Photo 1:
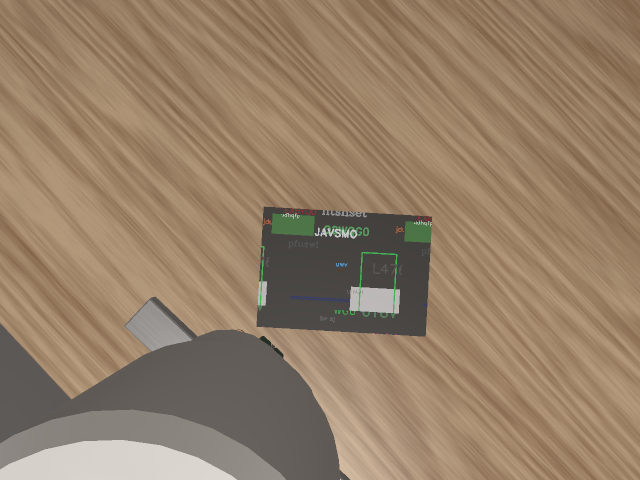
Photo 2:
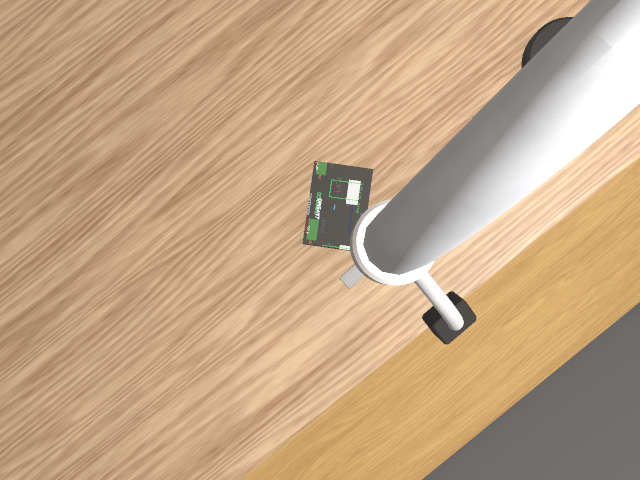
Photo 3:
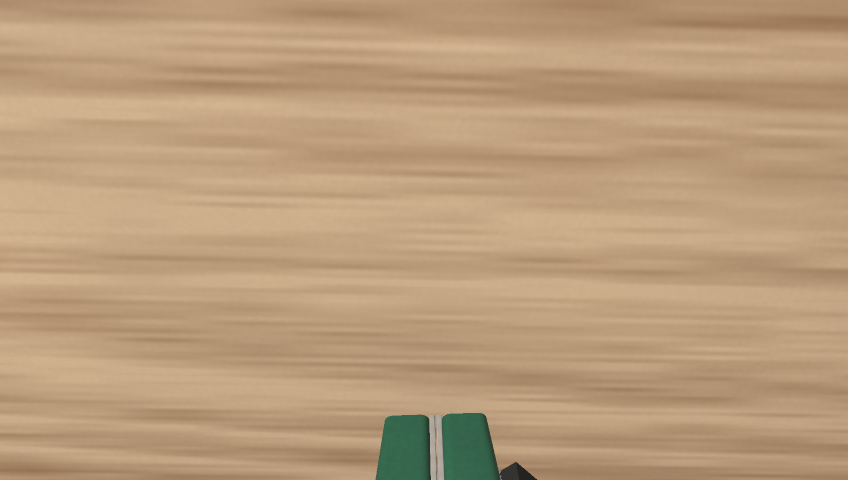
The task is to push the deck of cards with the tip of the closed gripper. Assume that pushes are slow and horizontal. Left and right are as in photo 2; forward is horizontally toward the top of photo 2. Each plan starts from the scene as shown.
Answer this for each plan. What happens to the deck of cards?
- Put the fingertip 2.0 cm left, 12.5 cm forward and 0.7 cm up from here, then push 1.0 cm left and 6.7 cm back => It slides, and turns clockwise by about 10° (seen from above).
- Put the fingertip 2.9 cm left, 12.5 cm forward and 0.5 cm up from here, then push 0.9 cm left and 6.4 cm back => It slides along with almost no turn.
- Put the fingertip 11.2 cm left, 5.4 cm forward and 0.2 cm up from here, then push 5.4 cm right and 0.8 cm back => It slides along with almost no turn.
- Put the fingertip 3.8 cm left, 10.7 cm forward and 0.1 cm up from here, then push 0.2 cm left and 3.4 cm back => It slides along with almost no turn.
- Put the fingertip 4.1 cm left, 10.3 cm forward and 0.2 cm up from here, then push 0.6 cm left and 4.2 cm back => It slides, and turns counterclockwise by about 10° (seen from above).
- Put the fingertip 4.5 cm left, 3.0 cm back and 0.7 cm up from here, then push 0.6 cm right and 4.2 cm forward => It slides along with almost no turn.
